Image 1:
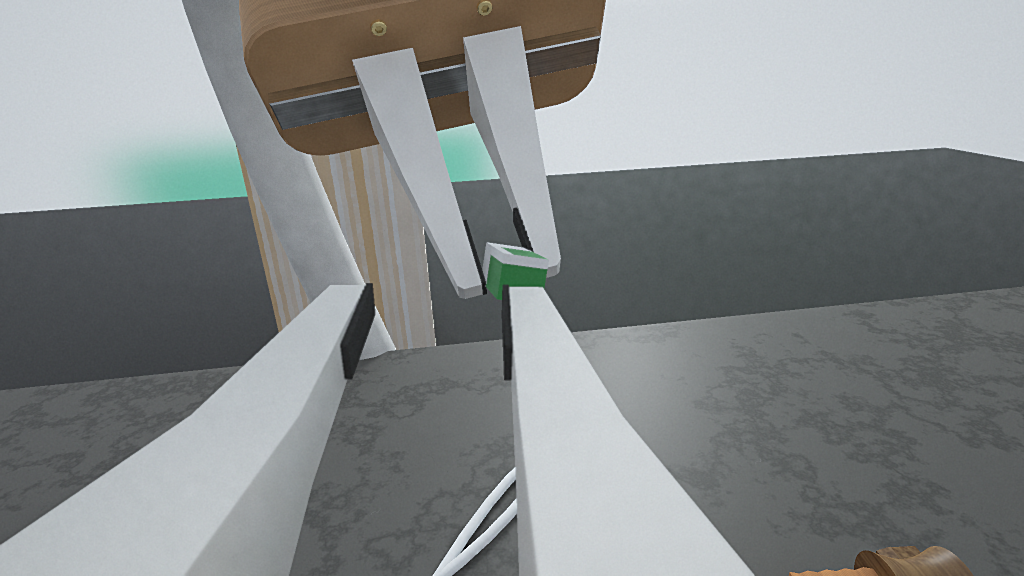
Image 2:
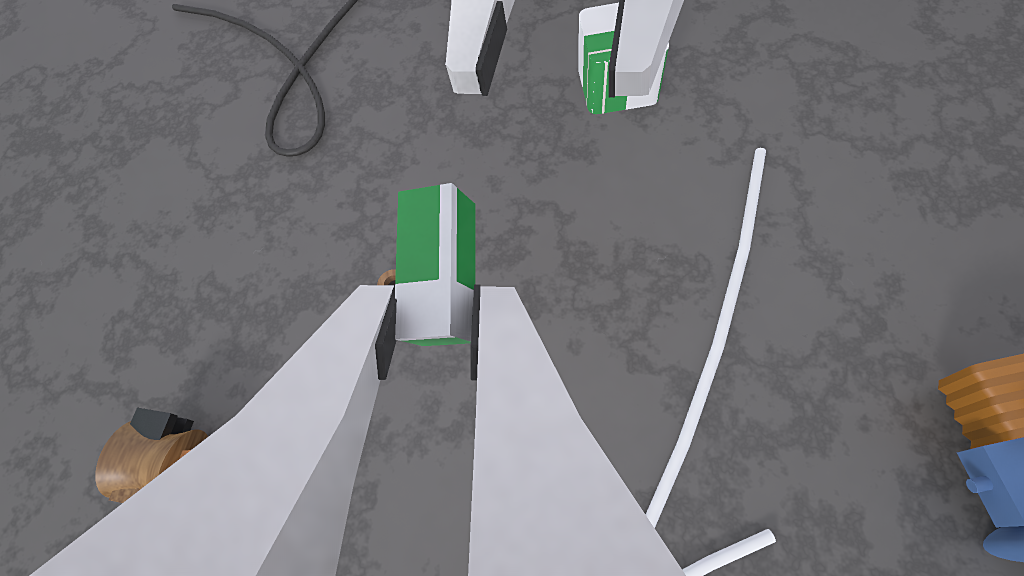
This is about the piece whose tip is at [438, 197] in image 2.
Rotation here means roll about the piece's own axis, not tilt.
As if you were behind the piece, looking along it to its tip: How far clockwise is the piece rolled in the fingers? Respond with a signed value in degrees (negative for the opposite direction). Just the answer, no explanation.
-22
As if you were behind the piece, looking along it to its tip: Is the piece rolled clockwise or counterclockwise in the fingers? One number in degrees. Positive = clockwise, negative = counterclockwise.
-22
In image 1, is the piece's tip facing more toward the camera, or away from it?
toward
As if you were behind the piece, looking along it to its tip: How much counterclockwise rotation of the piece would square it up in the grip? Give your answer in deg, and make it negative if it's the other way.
-22
